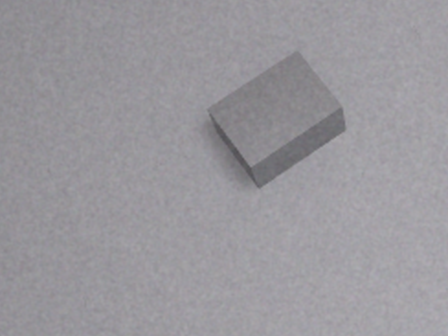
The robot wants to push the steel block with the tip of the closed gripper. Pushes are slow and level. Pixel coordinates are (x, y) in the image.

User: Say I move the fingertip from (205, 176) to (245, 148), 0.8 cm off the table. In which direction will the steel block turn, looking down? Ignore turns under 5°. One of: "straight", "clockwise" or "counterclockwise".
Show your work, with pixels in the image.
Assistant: In the image, it goes mostly right.
The center of mass is at (278, 119). Projected to the push's height, it's at (279, 124).
The push's line passes through the center of mass.
Pushing right, through the center of mass, slides it with almost no turn.
Answer: straight
